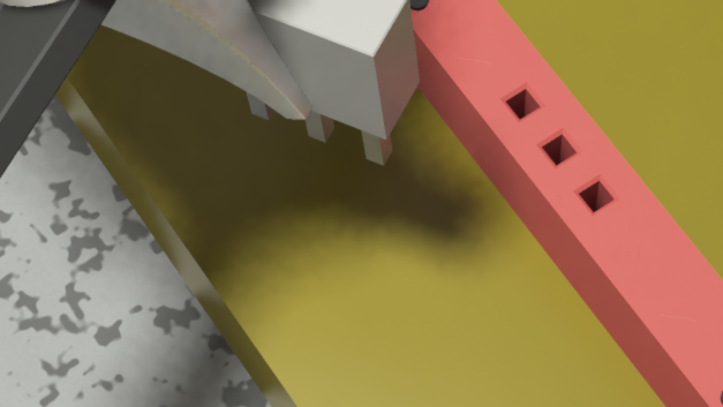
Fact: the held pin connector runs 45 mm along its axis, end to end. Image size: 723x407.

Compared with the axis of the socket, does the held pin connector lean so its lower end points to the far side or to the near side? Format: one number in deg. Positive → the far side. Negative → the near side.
-4.1
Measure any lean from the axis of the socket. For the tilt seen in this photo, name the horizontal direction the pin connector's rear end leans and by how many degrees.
Left, 2.8°
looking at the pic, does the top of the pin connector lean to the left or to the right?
left
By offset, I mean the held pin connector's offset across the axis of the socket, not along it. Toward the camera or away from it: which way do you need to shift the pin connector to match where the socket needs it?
Away
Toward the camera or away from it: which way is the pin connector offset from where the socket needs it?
Toward
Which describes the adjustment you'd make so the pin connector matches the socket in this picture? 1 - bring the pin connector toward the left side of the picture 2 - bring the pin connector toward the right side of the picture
2
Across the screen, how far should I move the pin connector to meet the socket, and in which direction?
44.5 mm to the right
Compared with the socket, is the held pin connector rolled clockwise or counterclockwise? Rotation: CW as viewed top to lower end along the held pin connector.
counterclockwise
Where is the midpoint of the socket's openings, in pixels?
(559, 148)
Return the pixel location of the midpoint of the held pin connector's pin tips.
(321, 131)
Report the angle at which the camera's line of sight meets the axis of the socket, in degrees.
27.1°
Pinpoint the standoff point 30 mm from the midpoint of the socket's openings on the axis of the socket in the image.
(566, 71)
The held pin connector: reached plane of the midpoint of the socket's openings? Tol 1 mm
no
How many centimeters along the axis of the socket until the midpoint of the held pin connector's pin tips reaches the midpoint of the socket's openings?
1.37 cm
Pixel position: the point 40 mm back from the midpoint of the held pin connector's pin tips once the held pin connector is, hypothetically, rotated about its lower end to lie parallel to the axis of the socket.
(307, 21)
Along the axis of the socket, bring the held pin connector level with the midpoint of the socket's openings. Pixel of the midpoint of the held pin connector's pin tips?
(325, 164)
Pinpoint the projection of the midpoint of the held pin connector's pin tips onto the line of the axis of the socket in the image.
(562, 114)
